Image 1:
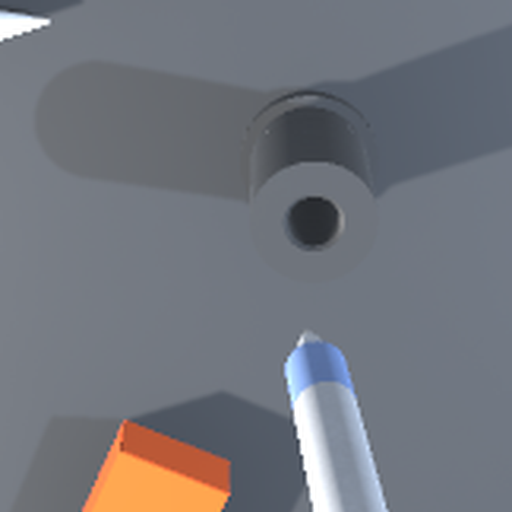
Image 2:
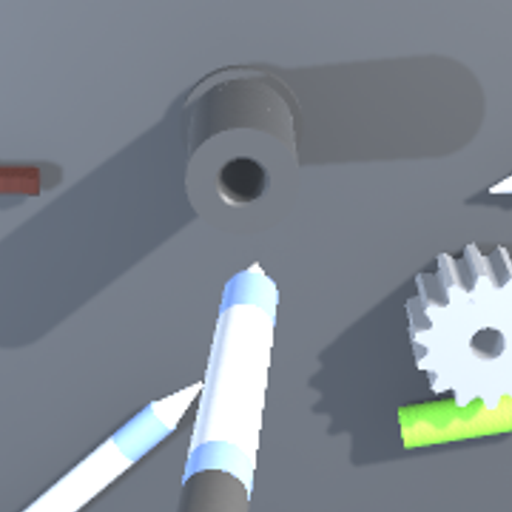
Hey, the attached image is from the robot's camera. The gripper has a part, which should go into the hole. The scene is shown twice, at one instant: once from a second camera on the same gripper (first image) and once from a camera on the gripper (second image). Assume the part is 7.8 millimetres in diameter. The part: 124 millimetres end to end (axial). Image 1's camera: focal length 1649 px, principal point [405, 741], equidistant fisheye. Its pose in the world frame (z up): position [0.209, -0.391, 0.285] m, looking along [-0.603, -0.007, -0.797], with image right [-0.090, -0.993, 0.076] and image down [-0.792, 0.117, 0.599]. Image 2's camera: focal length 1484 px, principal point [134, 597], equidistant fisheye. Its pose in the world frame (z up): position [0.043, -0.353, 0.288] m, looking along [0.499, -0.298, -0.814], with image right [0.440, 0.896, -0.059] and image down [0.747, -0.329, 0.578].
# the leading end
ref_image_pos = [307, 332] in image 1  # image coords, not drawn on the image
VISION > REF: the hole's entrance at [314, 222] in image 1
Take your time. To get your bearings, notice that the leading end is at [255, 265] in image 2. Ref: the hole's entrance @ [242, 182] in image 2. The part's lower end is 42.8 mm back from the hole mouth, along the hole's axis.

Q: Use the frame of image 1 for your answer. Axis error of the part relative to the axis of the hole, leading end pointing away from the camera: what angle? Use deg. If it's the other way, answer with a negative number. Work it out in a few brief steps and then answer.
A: Leading end at [307, 332]
30 mm back along its center line: [332, 435]
If it were straight, that would be at [313, 430]
The difference has a component of 7.3 px farther from the camera
At about 7.58 px/mm, that's 7.3 / 7.58 = 1.0 mm
Its back end leans asin(1.0 / 30) = 2° that way, so its leading end points closer to the camera
So: -2
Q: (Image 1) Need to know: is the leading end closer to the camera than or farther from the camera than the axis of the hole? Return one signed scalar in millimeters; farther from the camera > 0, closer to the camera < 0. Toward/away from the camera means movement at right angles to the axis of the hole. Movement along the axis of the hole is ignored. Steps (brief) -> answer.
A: Image 1: leading end at [307, 332], hole at [314, 222]
Image 2: leading end at [255, 265], hole at [242, 182]
Let g be the gap along the axis, d the offset away from image 1's camera, and s the offset to the right in image 1
s ≈ -2.2 mm
In image 1 it looks 14.6 mm out along the axis: 0.33 g + 0.95 d + 0.01 s = 14.6
In image 2 it looks 12.8 mm out along the axis: 0.33 g - 0.88 d + 0.33 s = 12.8
Solving: g = 42.6 mm, d = 0.6 mm
So: +0.6
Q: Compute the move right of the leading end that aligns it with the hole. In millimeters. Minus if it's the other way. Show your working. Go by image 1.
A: Leading end at [307, 332], hole at [314, 222]
Gap along the axis ≈ 42.8 mm
Pushed straight in, it lands at [300, 228]
Its miss has a component of 13.7 px left
Scale that way ≈ 6.37 px/mm
Offset = 13.7 / 6.37 = 2.2 mm
So: +2.2
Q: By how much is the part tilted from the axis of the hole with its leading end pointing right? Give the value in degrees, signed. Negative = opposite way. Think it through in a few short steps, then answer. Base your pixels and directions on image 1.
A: Leading end at [307, 332]
30 mm back along its center line: [332, 435]
If it were straight, that would be at [313, 430]
The difference has a component of 18.4 px right
At about 8.45 px/mm, that's 18.4 / 8.45 = 2.2 mm
Its back end leans asin(2.2 / 30) = 4° that way, so its leading end points left
So: -4
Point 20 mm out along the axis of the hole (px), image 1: [317, 266]
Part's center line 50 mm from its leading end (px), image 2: [228, 421]
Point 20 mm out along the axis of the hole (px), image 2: [243, 221]
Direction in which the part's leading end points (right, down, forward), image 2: [0.14, -0.57, 0.81]
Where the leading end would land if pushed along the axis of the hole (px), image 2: [252, 174]
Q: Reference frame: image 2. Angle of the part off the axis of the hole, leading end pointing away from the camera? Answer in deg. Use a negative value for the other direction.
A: 0
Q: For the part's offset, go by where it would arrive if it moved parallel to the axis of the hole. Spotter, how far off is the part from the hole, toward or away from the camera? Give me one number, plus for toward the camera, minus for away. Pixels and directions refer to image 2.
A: +1.4 mm
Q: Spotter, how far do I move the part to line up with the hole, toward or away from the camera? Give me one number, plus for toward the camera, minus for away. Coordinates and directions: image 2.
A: -1.4 mm
